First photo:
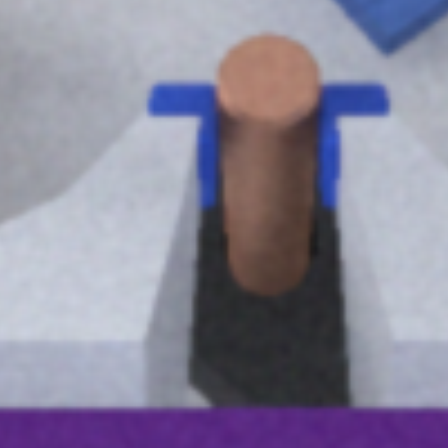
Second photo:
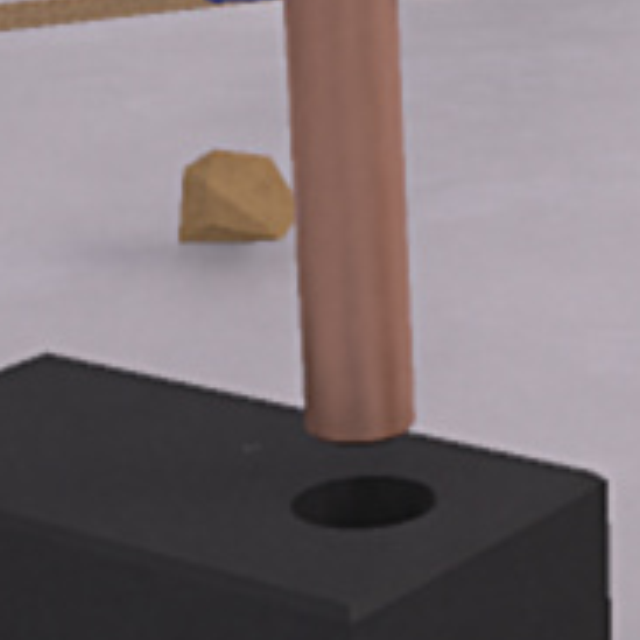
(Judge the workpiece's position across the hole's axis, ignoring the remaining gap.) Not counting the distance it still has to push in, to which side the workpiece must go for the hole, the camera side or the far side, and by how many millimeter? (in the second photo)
To the camera side, 5.0 mm.

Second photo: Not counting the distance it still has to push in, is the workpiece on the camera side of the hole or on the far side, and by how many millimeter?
On the far side, 5.0 mm.

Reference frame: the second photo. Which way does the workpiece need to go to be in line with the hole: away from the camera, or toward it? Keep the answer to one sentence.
It needs to go toward the camera.
